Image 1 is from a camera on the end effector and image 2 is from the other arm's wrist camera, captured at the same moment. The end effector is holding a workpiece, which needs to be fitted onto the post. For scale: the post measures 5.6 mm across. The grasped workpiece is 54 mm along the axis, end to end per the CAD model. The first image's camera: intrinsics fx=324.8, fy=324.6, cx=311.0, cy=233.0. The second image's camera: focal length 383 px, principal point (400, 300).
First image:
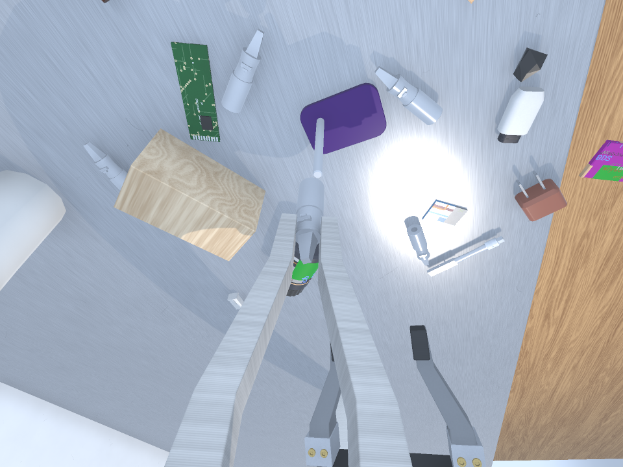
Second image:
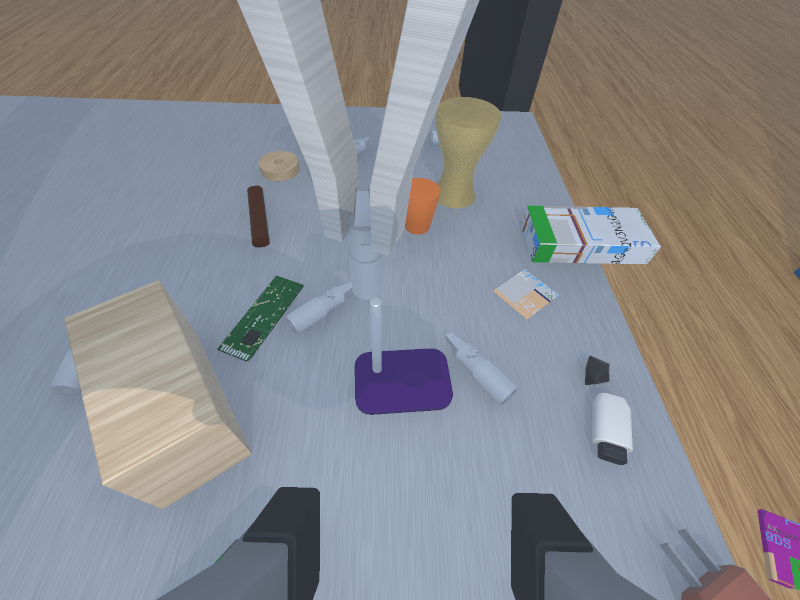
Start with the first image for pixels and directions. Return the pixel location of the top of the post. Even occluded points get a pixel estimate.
(317, 174)
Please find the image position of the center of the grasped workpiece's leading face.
(311, 187)
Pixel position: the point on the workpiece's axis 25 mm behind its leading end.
(309, 217)
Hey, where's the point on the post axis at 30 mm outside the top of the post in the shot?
(315, 208)
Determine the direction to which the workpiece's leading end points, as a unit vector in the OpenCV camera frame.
[0.05, -0.70, 0.71]
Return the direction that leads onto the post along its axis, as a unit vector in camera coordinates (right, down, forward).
[0.04, -0.70, 0.71]
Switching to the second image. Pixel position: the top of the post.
(375, 301)
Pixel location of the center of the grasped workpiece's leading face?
(368, 287)
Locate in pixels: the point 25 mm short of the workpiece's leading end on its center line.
(365, 248)
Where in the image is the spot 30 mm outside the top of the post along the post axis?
(374, 256)
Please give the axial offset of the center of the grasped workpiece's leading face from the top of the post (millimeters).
11
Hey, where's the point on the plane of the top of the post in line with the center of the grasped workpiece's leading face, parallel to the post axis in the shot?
(368, 301)
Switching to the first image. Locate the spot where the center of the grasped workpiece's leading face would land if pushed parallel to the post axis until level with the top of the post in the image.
(312, 176)
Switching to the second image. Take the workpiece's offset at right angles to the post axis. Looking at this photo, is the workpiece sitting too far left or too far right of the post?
It's sitting too far left.
